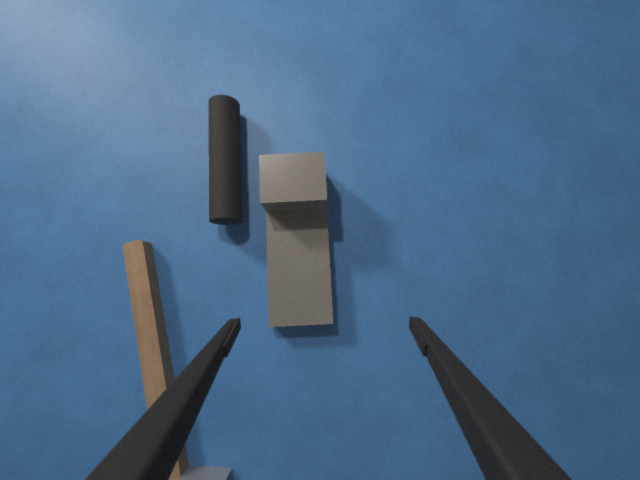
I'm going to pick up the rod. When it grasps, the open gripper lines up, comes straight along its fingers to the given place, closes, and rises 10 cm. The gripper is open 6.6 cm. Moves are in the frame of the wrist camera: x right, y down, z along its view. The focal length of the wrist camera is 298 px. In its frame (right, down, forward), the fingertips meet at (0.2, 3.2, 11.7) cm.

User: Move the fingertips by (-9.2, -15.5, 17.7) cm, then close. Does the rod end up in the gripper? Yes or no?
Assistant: Yes

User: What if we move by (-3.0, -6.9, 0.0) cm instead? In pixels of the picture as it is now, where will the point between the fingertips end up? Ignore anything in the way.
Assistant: (248, 146)

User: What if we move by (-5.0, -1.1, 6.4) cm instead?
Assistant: (240, 275)
